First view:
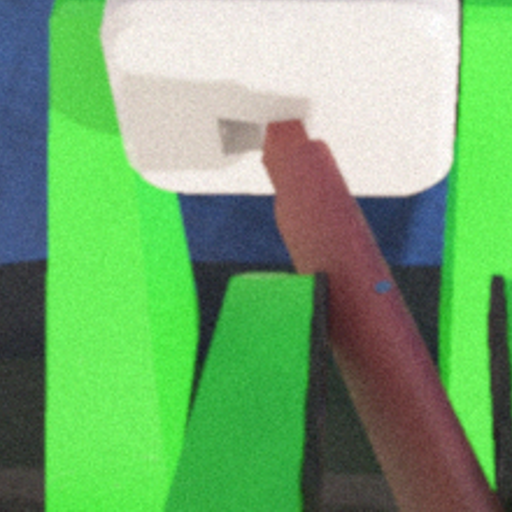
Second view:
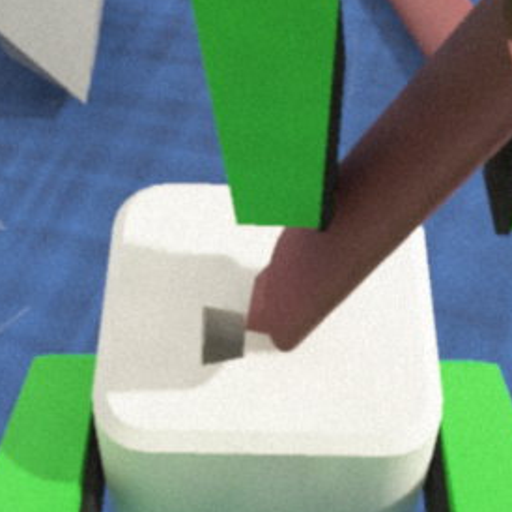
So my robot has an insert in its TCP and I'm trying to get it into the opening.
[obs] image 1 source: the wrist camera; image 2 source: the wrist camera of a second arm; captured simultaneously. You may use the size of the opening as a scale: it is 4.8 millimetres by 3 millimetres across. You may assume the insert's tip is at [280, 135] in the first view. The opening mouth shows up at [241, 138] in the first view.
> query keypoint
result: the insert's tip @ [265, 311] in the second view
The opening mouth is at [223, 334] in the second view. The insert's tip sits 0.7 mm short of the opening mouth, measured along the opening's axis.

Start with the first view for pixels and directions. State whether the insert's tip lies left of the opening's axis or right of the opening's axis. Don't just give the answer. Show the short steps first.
Tip at [280, 135], opening at [241, 138]
Gap along the axis ≈ 0.7 mm
Pushed straight in, it lands at [281, 126]
Its miss has a component of 38.5 px right
Scale that way ≈ 13.94 px/mm
Offset = 38.5 / 13.94 = 2.8 mm
Answer: right

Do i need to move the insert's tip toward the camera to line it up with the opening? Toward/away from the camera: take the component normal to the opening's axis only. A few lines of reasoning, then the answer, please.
The first view: tip at [280, 135], opening at [241, 138]
The second view: tip at [265, 311], opening at [223, 334]
Let g be the gap along the axis, d the offset away from the first view's camera, and s the offset to the right in the first view
s ≈ 2.8 mm
In the first view it looks -0.4 mm out along the axis: 0.83 g + 0.56 d - 0.01 s = -0.4
In the second view it looks 1.5 mm out along the axis: 0.51 g - 0.85 d - 0.14 s = 1.5
Solving: g = 0.7 mm, d = -1.8 mm
Answer: no

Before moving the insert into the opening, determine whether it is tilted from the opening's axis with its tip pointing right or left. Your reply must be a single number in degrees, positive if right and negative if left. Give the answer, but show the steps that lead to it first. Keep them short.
Tip at [280, 135]
20 mm back along its center line: [396, 391]
If it were straight, that would be at [258, 414]
The difference has a component of 136.3 px right
At about 16.29 px/mm, that's 136.3 / 16.29 = 8.4 mm
Its tail end leans asin(8.4 / 20) = 25° that way, so its tip points left
Answer: -25

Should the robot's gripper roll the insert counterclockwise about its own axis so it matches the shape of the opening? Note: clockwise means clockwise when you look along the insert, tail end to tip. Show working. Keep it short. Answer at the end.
Across its tip, its midline runs from [262, 140] to [297, 131]
Matched to the opening, that would run from [262, 142] to [298, 129]
So it's rolled about 9° clockwise
Answer: yes
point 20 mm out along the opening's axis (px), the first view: [213, 412]
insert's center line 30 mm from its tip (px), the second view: [502, 57]
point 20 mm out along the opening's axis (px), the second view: [220, 155]
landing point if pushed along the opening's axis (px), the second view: [264, 317]
